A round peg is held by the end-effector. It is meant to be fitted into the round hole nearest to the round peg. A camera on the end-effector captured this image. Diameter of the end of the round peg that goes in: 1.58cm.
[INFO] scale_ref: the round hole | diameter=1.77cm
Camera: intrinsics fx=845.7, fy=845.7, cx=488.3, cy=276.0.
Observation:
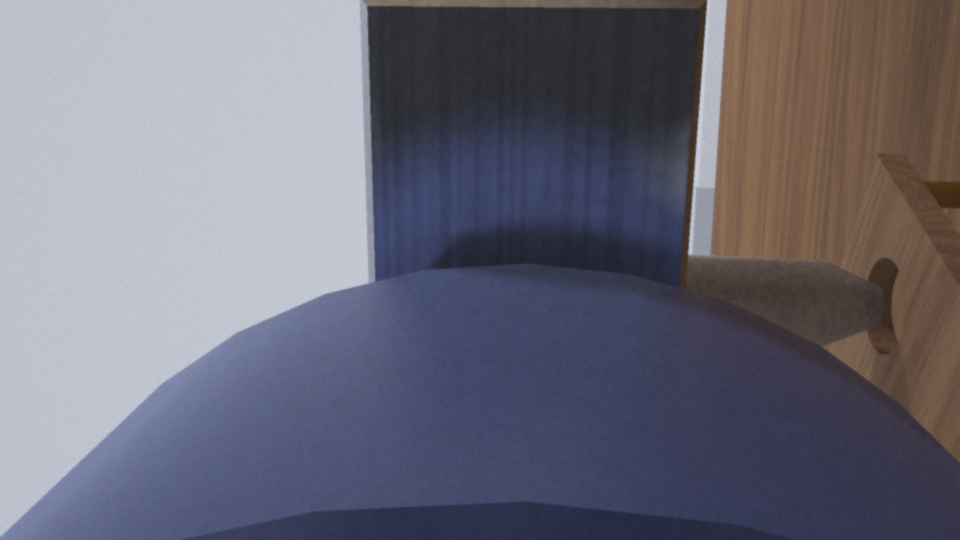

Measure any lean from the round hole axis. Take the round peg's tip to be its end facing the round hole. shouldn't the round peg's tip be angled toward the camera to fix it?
yes
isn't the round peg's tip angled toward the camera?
no
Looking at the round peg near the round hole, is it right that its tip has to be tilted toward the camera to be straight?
Yes
